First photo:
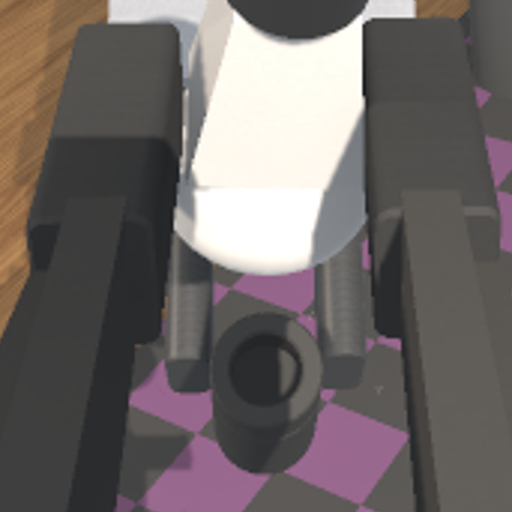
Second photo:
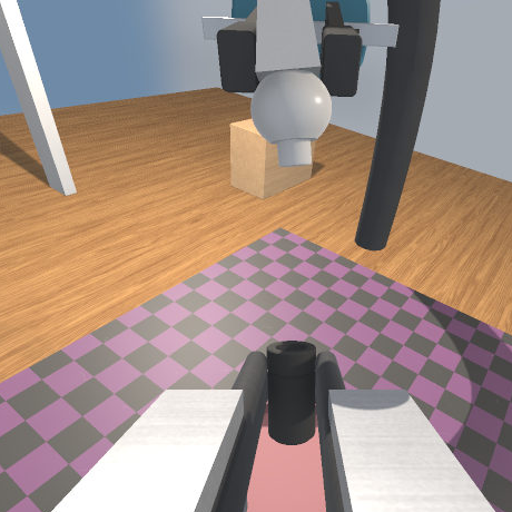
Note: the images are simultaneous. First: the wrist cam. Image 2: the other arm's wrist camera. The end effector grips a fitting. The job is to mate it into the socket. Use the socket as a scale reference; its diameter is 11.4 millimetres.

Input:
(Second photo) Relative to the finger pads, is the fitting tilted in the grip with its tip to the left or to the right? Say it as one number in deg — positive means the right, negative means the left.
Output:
7
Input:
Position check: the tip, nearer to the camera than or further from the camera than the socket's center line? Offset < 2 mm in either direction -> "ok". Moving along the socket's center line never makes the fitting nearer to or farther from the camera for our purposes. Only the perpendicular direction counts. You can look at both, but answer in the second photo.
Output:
ok
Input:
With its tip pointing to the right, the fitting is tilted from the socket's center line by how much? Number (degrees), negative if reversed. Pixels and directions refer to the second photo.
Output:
5
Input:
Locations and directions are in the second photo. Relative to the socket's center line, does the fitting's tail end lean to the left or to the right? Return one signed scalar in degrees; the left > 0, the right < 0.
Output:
5
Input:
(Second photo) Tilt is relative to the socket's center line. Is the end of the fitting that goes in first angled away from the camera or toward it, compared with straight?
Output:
away
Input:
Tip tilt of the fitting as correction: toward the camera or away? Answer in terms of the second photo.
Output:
As correction, the tip should be tilted 9° toward the camera.
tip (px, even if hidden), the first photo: x=256, y=234
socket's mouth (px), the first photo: x=266, y=368
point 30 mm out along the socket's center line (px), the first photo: x=268, y=308
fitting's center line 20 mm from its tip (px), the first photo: x=270, y=143
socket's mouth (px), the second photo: x=291, y=346
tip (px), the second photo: x=295, y=165
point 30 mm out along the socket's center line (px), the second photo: x=290, y=263
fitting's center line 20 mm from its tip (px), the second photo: x=290, y=94
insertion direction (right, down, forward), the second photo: [0.00, 0.97, 0.23]
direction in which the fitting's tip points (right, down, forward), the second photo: [0.08, 0.92, 0.38]
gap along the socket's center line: 61.8 mm
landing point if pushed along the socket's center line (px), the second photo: x=295, y=345
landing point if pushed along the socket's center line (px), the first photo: x=256, y=374
